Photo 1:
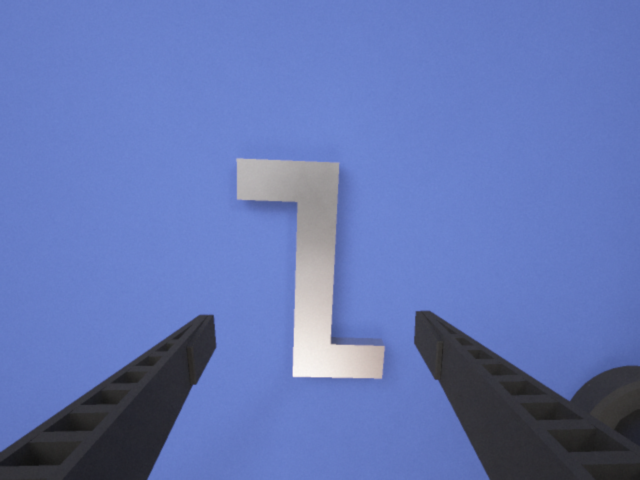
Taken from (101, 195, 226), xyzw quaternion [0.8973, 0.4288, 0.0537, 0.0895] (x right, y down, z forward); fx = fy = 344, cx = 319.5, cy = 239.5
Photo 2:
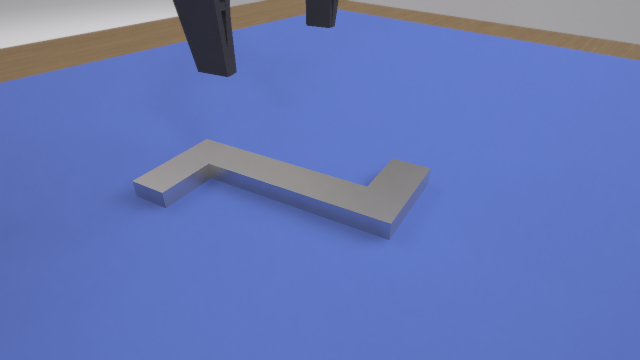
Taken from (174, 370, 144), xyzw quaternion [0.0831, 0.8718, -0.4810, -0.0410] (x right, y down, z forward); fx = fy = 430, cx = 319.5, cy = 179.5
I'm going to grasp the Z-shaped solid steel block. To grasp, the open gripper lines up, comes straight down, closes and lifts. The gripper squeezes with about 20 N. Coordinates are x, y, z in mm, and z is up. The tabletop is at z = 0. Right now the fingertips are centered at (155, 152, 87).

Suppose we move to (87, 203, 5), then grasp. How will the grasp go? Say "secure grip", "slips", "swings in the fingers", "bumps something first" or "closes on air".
closes on air

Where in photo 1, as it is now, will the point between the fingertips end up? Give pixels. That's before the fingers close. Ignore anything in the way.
(309, 141)

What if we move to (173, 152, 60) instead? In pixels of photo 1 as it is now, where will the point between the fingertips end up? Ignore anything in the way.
(336, 329)

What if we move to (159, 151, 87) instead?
(318, 335)
